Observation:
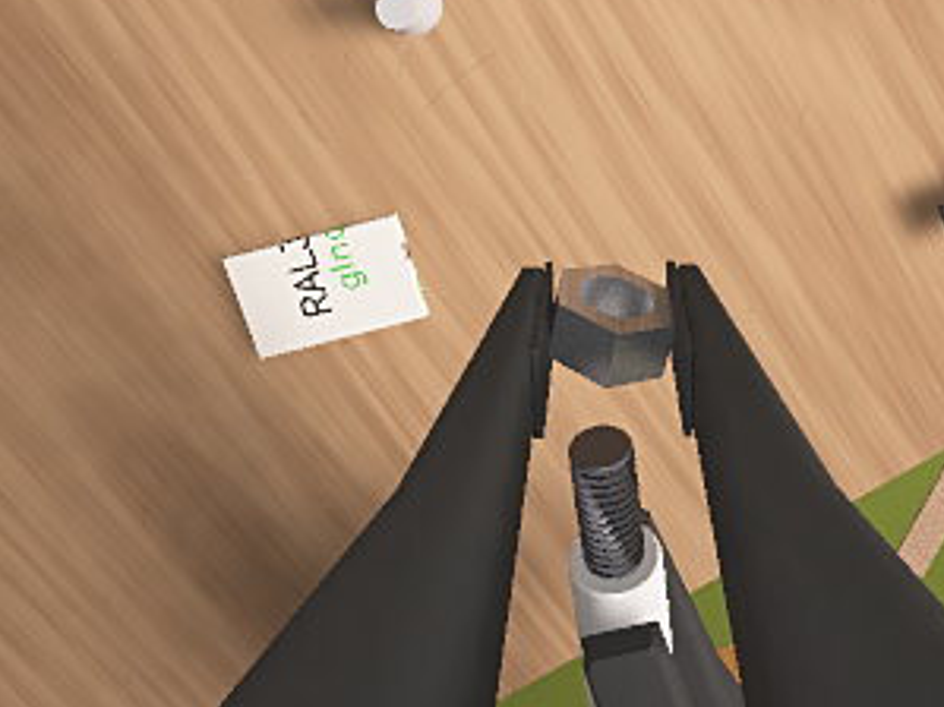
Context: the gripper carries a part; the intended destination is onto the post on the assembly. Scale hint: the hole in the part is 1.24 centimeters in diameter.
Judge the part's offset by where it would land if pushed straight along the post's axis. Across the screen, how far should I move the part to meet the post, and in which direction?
2.8 mm to the left
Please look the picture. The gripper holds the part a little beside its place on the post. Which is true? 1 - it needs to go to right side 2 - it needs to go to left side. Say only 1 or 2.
2
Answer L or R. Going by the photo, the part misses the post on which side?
R
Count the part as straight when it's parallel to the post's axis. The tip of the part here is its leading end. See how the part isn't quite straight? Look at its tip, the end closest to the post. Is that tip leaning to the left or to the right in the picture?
Left
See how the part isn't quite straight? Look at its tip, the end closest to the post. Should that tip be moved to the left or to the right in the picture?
Right
